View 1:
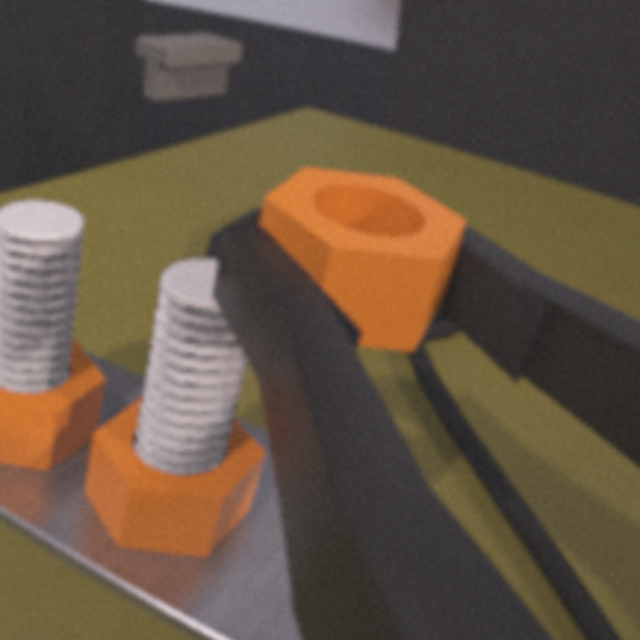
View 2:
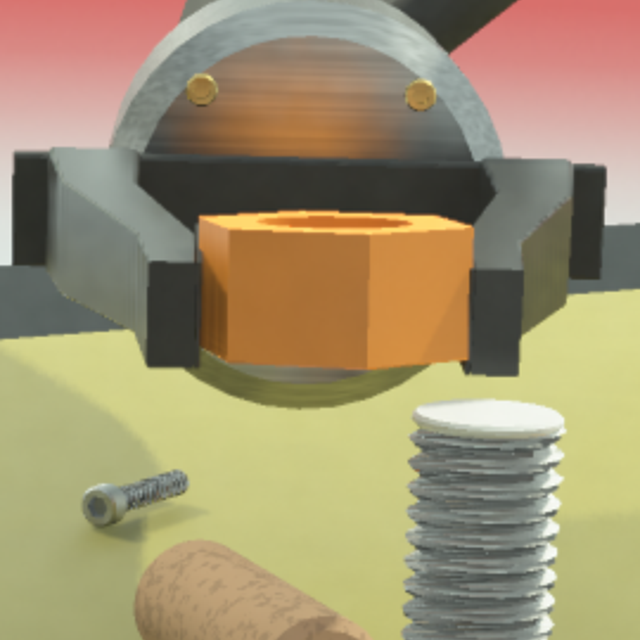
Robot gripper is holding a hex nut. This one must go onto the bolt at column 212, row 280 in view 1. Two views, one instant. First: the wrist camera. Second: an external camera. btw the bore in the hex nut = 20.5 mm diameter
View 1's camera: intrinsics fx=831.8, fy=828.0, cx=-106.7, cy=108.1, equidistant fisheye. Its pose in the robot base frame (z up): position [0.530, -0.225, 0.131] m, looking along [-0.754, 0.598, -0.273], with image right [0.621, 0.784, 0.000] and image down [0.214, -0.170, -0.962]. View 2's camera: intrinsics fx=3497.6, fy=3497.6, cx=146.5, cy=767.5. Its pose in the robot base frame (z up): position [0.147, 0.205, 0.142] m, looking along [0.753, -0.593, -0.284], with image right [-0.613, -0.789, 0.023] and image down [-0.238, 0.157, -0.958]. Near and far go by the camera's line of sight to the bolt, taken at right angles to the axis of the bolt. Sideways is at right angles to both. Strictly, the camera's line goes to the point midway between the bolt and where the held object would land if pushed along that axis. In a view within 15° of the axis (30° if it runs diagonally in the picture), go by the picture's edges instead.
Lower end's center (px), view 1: (346, 296)
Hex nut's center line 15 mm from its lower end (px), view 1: (366, 220)
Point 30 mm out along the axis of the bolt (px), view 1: (234, 127)
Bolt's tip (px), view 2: (488, 412)
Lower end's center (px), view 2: (331, 353)
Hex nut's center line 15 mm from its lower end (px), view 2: (334, 237)
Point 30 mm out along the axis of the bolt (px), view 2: (500, 173)
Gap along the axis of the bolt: 4.1 mm
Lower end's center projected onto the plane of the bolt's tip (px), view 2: (330, 384)
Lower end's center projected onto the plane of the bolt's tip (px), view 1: (341, 317)
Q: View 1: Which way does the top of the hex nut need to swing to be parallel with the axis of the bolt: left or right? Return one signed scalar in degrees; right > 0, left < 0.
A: -2
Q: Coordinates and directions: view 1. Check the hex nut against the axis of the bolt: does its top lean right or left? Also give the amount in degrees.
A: Right, 2 degrees
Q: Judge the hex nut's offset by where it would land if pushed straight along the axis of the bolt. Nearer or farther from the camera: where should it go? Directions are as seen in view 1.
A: farther
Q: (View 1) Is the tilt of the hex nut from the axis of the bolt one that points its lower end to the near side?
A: No
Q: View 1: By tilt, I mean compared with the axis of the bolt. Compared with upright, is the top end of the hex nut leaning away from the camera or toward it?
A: toward
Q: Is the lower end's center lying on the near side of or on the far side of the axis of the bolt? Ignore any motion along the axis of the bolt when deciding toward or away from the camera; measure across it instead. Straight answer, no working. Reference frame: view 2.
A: Far side
